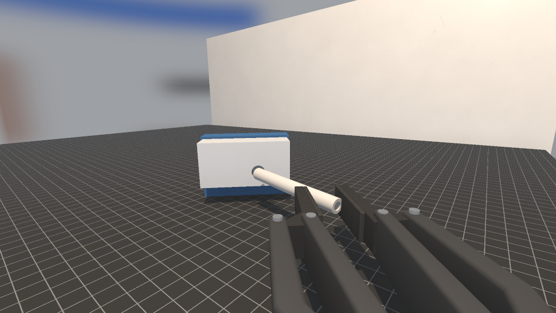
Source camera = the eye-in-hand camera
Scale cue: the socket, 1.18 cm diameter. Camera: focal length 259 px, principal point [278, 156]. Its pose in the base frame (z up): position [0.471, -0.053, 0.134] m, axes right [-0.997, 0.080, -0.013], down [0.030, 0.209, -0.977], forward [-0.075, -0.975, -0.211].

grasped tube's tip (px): [258, 173]
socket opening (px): [258, 172]
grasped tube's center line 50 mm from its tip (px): [299, 190]
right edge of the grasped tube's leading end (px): [263, 172]
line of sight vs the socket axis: 16°
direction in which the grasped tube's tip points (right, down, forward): [-0.62, -0.18, 0.76]
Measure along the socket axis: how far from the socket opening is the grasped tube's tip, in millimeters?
Can't tell exactly at this size: about 0 to 14 mm. A closer look would settle it.
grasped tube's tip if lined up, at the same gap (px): [258, 175]
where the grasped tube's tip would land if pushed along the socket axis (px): [258, 170]
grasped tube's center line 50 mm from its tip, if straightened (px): [258, 195]
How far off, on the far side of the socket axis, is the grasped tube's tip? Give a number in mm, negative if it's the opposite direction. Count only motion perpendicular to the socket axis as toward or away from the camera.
-1
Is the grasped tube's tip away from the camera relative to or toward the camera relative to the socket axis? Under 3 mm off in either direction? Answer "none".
none
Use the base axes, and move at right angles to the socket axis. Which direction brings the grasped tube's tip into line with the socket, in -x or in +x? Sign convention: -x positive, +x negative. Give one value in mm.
0
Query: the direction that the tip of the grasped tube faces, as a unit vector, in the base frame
[0.56, -0.83, 0.03]
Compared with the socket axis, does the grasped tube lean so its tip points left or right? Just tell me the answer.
left
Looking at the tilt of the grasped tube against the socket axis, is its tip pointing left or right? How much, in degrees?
left, 34°
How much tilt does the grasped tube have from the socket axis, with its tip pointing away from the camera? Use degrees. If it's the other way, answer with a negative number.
-1
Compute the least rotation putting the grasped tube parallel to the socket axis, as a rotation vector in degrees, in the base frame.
[2, 0, -34]
